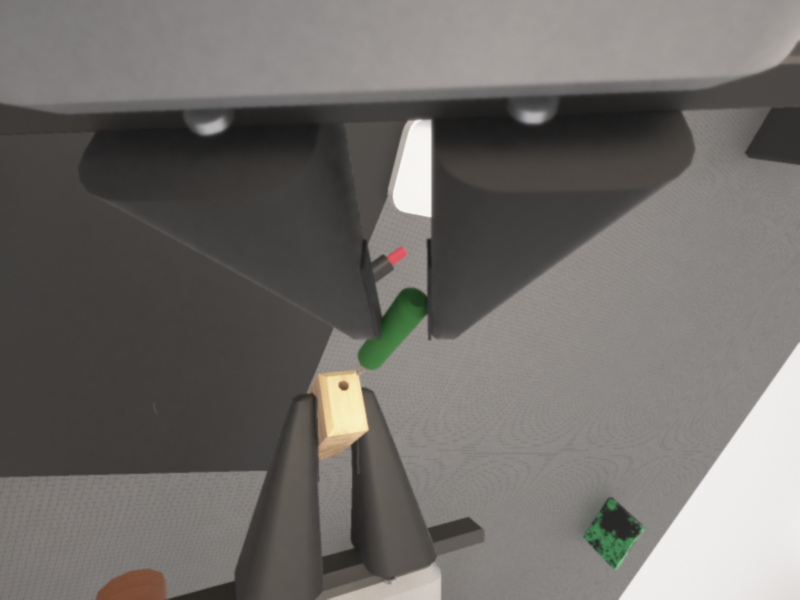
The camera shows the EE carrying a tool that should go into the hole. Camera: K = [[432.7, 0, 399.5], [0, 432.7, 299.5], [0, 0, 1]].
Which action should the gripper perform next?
Move the tool 1.5 mm left. Then guide it straight in.
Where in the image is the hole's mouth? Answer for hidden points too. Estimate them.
(343, 385)
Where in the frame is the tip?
(356, 374)
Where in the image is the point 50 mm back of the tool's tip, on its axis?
(408, 309)
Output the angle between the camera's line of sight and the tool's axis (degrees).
23.3 degrees
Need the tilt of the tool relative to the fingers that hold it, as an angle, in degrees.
23.0 degrees
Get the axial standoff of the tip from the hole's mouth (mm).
11.8 mm
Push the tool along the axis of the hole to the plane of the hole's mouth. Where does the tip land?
(347, 385)
